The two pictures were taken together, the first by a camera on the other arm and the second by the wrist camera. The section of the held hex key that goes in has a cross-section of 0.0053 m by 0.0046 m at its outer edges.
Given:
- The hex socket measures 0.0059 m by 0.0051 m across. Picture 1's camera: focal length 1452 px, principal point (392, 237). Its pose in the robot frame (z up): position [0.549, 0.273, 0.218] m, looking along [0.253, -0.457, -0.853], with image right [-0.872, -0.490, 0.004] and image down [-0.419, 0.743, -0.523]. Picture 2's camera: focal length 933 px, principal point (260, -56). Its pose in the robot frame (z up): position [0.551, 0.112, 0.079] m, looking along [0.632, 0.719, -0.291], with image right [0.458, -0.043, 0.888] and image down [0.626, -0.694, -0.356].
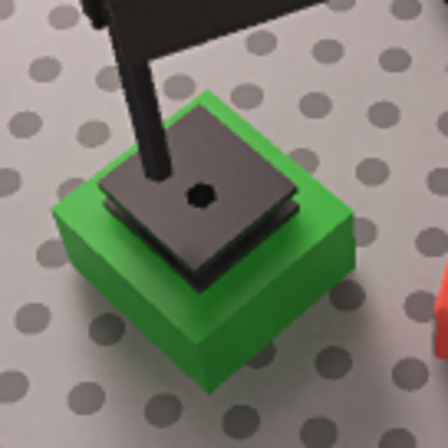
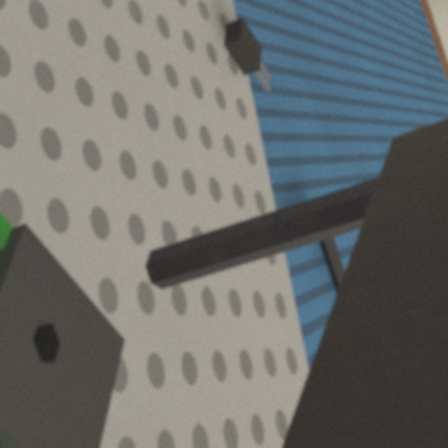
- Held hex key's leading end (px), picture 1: (159, 171)
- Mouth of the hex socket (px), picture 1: (201, 195)
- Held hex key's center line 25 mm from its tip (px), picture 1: (137, 82)
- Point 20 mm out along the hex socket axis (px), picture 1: (188, 130)
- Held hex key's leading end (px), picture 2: (154, 270)
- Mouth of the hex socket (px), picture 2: (46, 341)
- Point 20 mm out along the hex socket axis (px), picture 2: (177, 305)
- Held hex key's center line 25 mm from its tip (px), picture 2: (322, 217)
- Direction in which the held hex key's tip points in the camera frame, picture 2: [-0.88, 0.37, 0.29]
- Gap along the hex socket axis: 15.0 mm
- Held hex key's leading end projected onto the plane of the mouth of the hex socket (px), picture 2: (61, 298)
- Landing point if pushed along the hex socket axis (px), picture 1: (170, 218)
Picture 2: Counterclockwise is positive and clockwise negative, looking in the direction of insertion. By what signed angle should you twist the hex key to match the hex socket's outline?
+8°
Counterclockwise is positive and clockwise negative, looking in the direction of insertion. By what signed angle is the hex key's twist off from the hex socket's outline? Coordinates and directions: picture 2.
-8°
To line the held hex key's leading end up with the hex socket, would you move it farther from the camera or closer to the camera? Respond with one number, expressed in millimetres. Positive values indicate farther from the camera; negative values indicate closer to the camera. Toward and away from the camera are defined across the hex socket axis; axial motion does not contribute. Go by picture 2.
-5.2
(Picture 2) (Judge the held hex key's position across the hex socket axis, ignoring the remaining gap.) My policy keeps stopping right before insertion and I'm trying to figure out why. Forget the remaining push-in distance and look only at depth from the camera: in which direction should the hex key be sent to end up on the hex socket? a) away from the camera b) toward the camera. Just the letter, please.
b
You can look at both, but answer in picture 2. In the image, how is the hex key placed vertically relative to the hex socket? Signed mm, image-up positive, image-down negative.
+4.9 mm
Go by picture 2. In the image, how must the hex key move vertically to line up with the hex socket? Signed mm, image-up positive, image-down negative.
-4.9 mm
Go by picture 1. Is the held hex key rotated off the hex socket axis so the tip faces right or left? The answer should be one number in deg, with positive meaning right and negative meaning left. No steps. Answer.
0
